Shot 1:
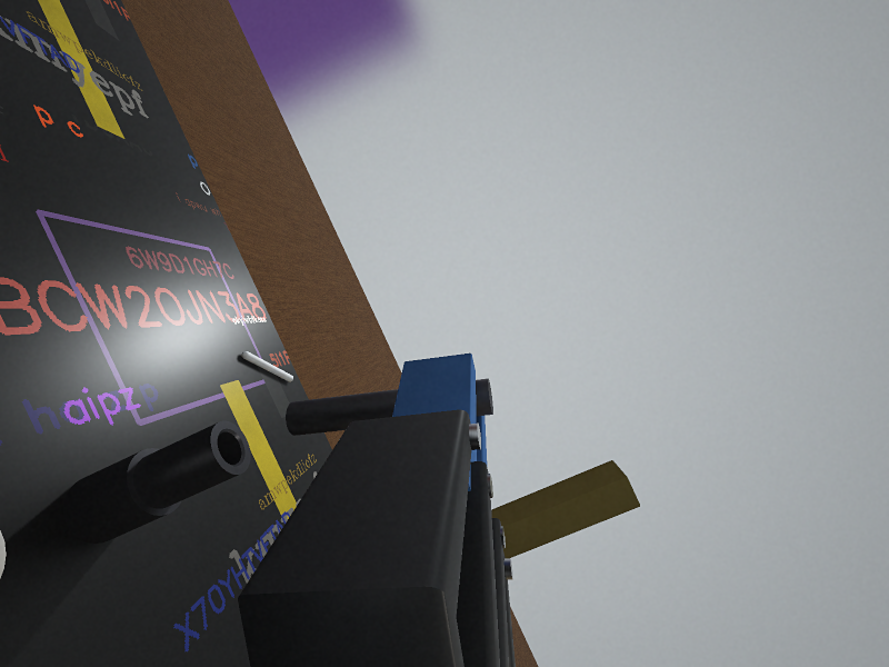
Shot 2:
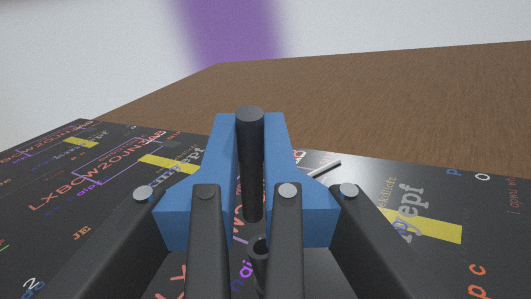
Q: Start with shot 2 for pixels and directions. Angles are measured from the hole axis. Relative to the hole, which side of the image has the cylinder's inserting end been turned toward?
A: Left
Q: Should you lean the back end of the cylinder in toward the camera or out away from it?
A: away
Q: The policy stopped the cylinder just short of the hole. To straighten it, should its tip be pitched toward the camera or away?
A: Its tip should be pitched toward the camera.
